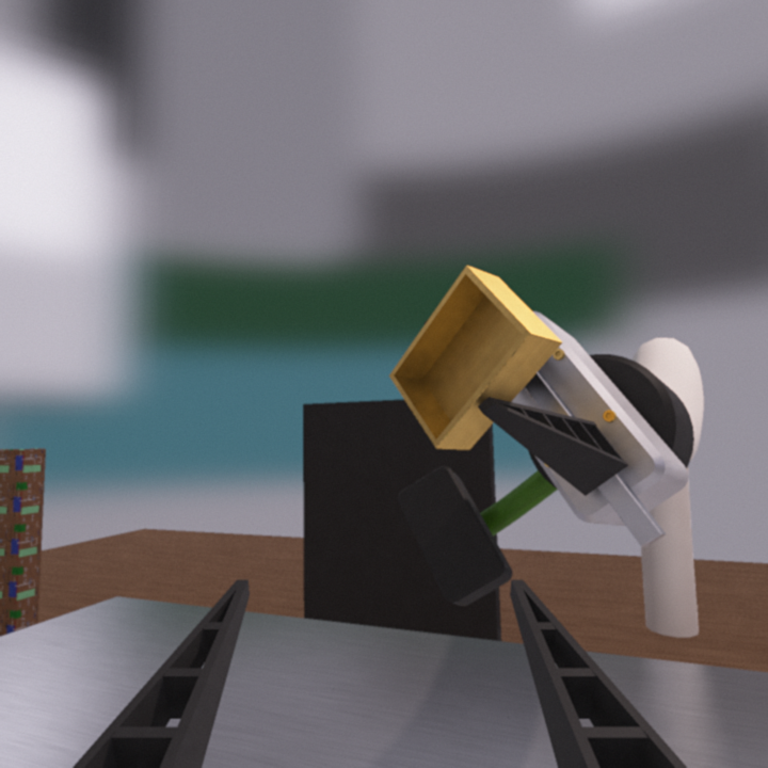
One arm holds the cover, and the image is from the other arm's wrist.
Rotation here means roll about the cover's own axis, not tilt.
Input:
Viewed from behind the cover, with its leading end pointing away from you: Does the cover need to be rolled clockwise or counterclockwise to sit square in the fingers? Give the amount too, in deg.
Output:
Counterclockwise, 4 degrees

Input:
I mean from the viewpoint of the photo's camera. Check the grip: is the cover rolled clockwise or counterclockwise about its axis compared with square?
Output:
Counterclockwise

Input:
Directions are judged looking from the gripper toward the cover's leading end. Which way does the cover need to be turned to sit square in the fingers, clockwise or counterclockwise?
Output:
Counterclockwise

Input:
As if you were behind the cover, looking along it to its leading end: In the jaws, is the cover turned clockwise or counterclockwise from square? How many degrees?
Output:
Clockwise, 4 degrees
